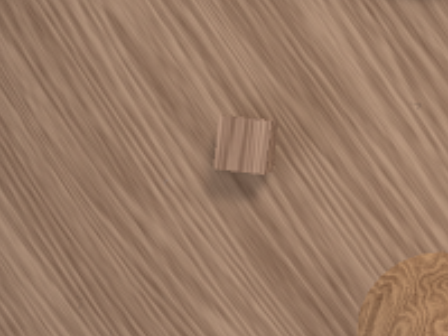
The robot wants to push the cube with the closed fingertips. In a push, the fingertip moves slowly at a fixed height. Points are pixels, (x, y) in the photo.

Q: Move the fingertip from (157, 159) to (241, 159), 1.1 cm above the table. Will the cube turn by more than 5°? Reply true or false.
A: true
